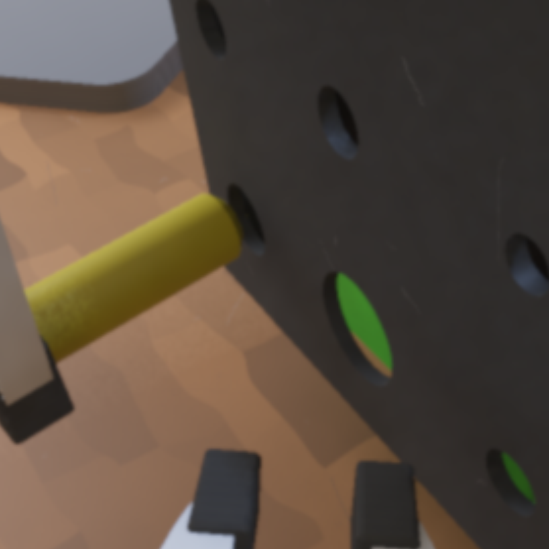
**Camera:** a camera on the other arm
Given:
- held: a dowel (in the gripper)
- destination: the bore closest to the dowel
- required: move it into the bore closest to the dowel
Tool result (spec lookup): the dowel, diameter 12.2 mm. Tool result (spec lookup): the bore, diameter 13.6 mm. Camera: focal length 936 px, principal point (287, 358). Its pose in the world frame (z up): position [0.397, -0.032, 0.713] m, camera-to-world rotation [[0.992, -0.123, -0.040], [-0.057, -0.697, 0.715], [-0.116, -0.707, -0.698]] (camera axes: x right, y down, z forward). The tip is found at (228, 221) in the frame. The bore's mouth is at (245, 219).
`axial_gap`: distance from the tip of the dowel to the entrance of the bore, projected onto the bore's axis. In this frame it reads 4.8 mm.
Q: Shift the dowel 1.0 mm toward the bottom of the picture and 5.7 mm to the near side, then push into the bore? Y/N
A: No. That move goes the wrong way. Swing the dowel's rear end 5° toward the top of the picture and 6° to the far side, pivoting on its tip. Shift the dowel 1.0 mm toward the bottom of the picture and 5.7 mm to the far side. Then guide it straight in.
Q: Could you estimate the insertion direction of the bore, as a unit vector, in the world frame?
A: [0.89, 0.45, 0.00]
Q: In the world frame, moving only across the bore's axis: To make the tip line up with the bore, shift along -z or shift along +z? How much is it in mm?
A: -z, 4.2 mm
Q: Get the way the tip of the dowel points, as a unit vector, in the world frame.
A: [0.82, 0.57, 0.01]
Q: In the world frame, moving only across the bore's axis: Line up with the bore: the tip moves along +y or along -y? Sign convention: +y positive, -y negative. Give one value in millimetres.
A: +3.5
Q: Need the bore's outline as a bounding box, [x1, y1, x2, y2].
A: [227, 183, 264, 255]
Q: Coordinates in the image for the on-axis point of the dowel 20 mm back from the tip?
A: (128, 277)
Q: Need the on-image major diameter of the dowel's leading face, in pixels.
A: 49 px
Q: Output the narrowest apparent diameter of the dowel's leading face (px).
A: 19 px
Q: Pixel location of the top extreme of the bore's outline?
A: (230, 183)
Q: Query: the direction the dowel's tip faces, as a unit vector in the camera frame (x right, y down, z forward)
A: [0.78, -0.51, 0.37]
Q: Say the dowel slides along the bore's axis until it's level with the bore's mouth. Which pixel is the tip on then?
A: (253, 210)
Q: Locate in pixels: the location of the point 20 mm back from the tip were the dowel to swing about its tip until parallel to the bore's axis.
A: (120, 268)
